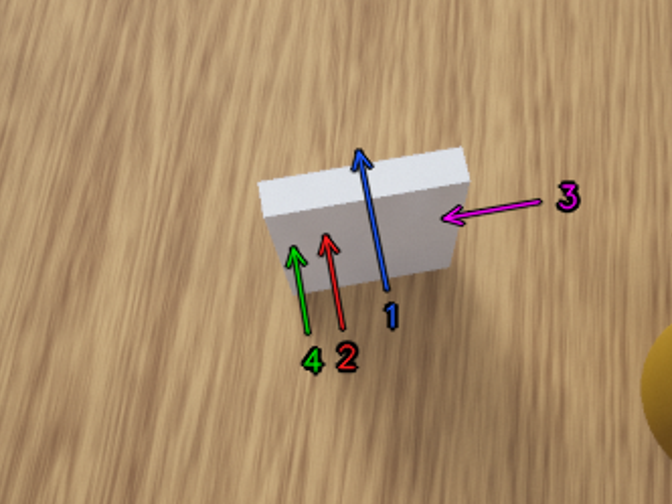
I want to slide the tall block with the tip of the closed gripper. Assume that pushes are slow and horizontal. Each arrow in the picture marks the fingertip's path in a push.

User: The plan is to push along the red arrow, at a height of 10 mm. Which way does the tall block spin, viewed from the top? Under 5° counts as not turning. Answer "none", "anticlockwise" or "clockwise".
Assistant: clockwise
